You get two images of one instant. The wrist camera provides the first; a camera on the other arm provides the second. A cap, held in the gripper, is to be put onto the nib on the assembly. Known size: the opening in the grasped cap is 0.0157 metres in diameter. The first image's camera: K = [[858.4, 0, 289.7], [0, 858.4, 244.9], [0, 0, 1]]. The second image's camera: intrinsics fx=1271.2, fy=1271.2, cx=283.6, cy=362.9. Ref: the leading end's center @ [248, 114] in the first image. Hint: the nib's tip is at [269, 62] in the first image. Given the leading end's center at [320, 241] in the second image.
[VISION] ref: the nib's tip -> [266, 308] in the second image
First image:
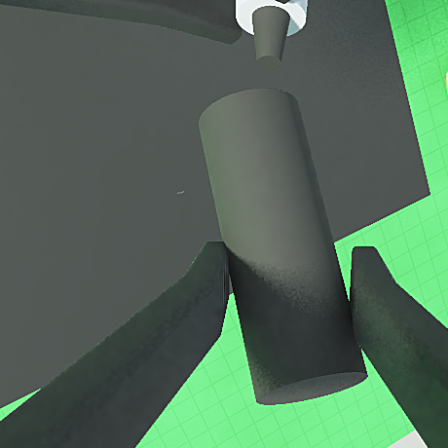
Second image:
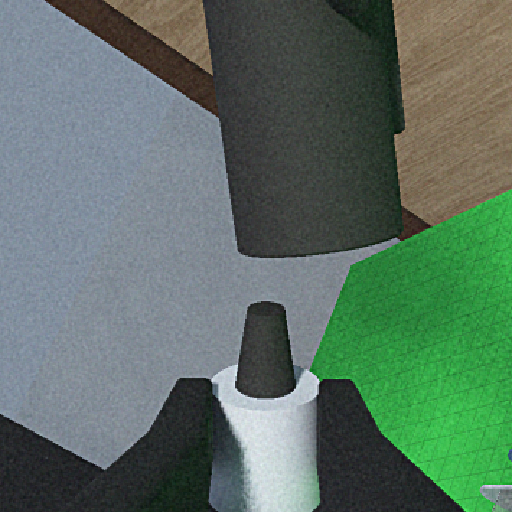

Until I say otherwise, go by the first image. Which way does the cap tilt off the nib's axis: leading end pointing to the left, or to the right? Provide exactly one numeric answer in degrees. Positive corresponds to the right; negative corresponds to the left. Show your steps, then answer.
Leading end at [248, 114]
50 mm back along its center line: [308, 373]
If it were straight, that would be at [235, 378]
The difference has a component of 73.2 px to the right
At about 5.99 px/mm, that's 73.2 / 5.99 = 12.2 mm
Its tail end leans asin(12.2 / 50) = 14° that way, so its leading end points to the left
Answer: -14
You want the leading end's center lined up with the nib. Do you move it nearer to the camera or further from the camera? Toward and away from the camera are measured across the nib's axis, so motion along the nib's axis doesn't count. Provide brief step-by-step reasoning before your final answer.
The first image: leading end at [248, 114], nib at [269, 62]
The second image: leading end at [320, 241], nib at [266, 308]
Let g be the gap along the axis, d the offset away from the first image's camera, and s the offset to the right in the first image
s ≈ -3.3 mm
In the first image it looks 9.8 mm out along the axis: 0.84 g + 0.55 d + 0.01 s = 9.8
In the second image it looks 6.2 mm across the axis (right is positive): 0.81 d - 0.58 s = 6.2
Solving: g = 8.2 mm, d = 5.3 mm
Answer: Nearer
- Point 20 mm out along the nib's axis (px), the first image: [264, 159]
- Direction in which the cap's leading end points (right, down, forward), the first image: [-0.22, -0.92, 0.34]
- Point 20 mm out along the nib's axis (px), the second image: [267, 141]
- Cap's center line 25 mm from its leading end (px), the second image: [292, 16]
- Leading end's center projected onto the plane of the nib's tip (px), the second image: [318, 308]
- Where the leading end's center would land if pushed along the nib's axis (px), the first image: [250, 76]
